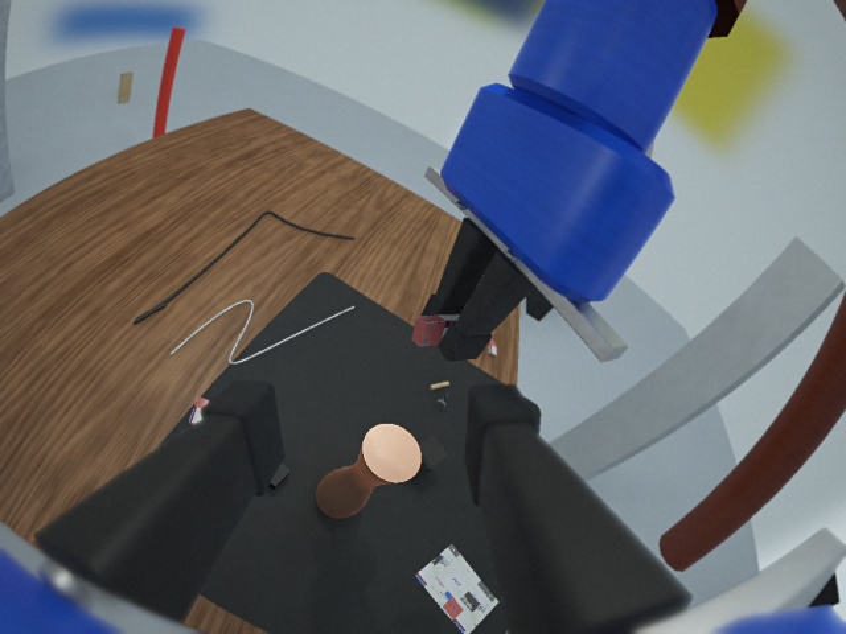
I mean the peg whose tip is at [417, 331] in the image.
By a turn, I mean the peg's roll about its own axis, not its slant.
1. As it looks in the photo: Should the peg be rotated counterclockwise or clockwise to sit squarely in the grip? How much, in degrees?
Clockwise, 18°

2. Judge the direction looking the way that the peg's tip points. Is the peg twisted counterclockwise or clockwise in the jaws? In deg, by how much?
Clockwise, 18°

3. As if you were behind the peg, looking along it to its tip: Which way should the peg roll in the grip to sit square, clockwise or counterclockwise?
Counterclockwise

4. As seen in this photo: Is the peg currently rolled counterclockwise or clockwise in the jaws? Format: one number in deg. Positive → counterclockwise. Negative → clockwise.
18
